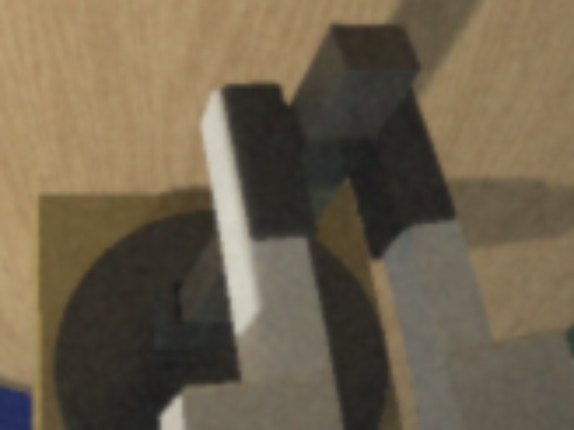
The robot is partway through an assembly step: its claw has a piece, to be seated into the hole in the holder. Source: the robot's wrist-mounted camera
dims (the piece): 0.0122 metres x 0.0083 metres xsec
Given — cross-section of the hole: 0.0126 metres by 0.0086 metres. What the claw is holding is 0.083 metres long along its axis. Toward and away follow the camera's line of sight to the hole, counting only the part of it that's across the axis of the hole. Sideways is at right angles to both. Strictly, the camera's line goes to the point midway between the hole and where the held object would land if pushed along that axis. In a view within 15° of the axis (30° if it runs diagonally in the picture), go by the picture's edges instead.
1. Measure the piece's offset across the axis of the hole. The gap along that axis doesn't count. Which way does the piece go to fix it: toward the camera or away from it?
Away from the camera, 5.3 mm.
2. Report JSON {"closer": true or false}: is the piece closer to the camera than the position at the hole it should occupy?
{"closer": true}
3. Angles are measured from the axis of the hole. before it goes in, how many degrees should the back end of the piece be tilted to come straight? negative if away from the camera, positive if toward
+4.0°
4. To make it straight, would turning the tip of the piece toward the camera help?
No
